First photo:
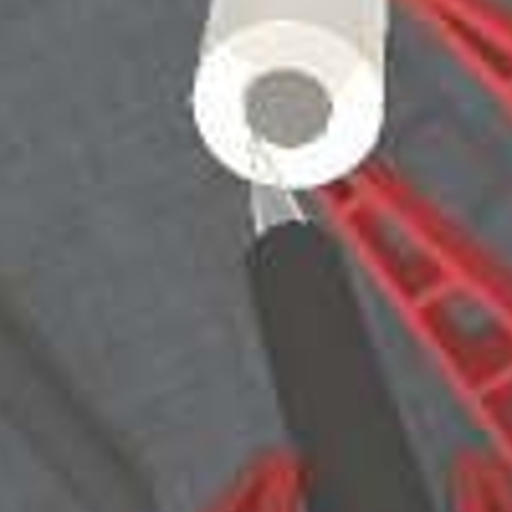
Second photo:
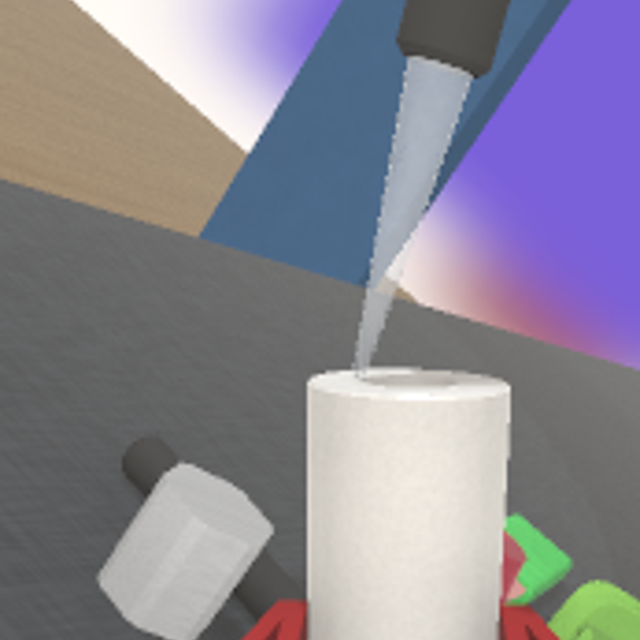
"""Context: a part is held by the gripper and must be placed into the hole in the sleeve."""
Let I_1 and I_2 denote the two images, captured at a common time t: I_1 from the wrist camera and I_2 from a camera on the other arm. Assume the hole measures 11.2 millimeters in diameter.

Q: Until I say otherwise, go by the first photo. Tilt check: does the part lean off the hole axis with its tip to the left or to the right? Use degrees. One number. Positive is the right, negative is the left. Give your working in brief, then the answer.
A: Tip at [253, 139]
50 mm back along its center line: [314, 334]
If it were straight, that would be at [215, 398]
The difference has a component of 88.9 px to the right
At about 9.94 px/mm, that's 88.9 / 9.94 = 8.9 mm
Its tail end leans asin(8.9 / 50) = 10° that way, so its tip points to the left
So: -10

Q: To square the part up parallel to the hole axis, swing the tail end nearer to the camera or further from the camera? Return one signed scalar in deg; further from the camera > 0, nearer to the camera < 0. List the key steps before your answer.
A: Tip at [253, 139]
50 mm back along its center line: [314, 334]
If it were straight, that would be at [215, 398]
The difference has a component of 67.0 px nearer to the camera
At about 7.65 px/mm, that's 67.0 / 7.65 = 8.8 mm
Its tail end leans asin(8.8 / 50) = 10° that way, so its tip points further from the camera
So: 10

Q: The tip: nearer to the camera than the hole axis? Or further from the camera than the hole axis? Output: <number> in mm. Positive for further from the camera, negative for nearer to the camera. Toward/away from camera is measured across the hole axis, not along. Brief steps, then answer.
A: The first photo: tip at [253, 139], hole at [287, 109]
The second photo: tip at [357, 377], hole at [409, 381]
Let g be the gap along the axis, d the offset away from the first photo's camera, and s the offset to the right in the first photo
s ≈ -3.6 mm
In the first photo it looks 4.2 mm out along the axis: 0.51 g + 0.86 d + 0.01 s = 4.2
In the second photo it looks 0.2 mm out along the axis: 0.99 g - 0.08 d - 0.1 s = 0.2
Solving: g = 0.2 mm, d = 4.8 mm
So: 4.8
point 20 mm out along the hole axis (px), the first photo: [276, 199]
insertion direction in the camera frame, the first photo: [0.03, -0.65, 0.76]
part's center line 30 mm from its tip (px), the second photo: [430, 103]
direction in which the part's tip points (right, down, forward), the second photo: [-0.27, 0.90, 0.33]
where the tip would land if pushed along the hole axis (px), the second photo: [357, 380]
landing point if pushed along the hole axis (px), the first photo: [254, 138]
